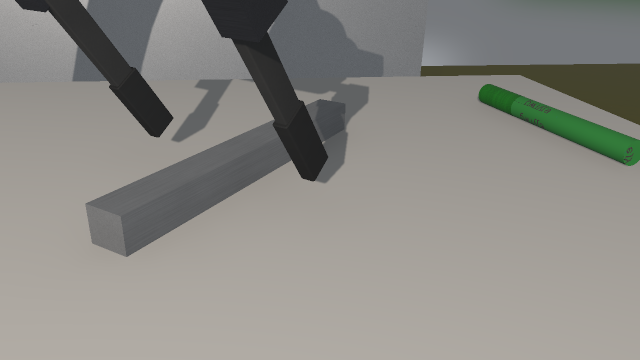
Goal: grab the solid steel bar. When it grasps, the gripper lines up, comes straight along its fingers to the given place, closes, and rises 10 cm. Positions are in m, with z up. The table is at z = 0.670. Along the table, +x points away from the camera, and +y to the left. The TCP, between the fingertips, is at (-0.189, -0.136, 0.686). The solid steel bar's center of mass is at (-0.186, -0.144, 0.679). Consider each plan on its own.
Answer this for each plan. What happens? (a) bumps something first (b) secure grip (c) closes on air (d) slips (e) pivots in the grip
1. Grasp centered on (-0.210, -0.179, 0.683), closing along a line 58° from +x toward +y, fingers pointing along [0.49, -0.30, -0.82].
a
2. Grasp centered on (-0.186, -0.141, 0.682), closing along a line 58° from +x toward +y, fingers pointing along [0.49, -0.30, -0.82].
b
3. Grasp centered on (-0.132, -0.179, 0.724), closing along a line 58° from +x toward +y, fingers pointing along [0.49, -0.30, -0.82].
c
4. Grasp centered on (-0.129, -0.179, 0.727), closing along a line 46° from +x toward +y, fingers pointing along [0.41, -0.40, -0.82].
c
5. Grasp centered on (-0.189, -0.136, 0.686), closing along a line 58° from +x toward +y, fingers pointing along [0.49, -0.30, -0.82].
b
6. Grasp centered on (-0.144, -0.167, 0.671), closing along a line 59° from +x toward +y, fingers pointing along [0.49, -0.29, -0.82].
a
